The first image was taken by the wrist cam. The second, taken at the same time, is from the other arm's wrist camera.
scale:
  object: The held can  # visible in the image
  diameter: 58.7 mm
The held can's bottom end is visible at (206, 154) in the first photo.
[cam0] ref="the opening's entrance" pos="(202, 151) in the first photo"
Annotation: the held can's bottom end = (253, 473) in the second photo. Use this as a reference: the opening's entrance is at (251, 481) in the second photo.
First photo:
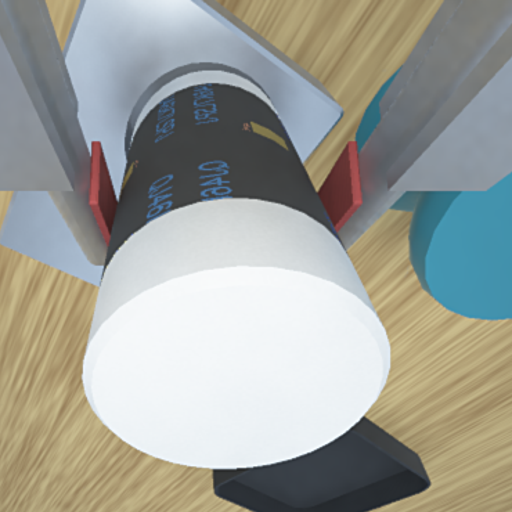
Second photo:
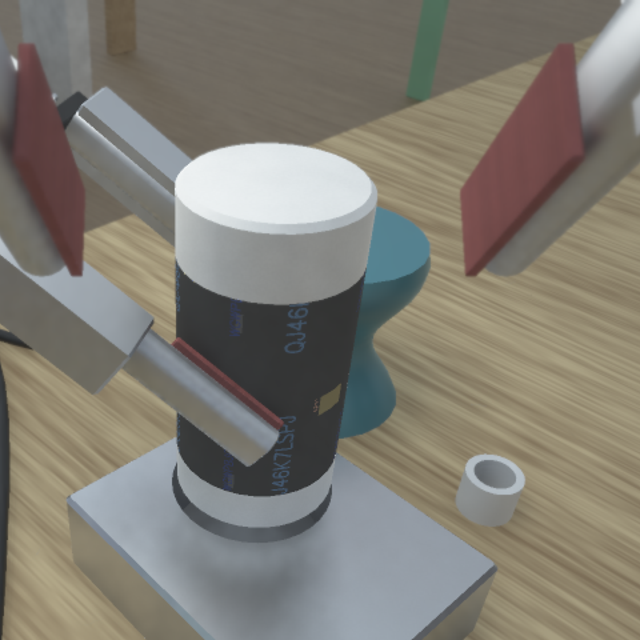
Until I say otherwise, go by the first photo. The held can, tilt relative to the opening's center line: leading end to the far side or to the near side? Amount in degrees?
1° to the far side
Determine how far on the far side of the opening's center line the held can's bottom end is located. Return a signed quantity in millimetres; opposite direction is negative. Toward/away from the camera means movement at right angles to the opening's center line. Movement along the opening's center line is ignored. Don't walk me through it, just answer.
0
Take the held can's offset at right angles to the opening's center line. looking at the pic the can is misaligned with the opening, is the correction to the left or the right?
to the left
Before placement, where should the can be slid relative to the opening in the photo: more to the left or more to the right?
It should be slid more to the left.
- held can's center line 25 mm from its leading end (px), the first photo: (210, 183)
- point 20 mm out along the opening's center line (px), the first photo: (204, 173)
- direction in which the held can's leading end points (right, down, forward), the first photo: [0.00, -0.69, 0.72]
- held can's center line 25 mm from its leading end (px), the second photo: (257, 423)
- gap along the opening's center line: 3 mm
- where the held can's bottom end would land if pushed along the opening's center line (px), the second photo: (253, 478)
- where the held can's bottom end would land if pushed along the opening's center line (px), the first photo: (206, 151)
